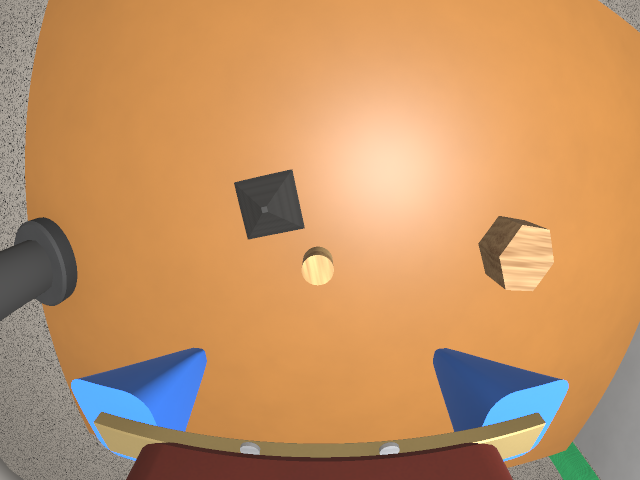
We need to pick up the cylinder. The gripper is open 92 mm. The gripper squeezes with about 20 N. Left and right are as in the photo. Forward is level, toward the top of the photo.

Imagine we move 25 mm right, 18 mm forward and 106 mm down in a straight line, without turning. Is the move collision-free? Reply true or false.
true
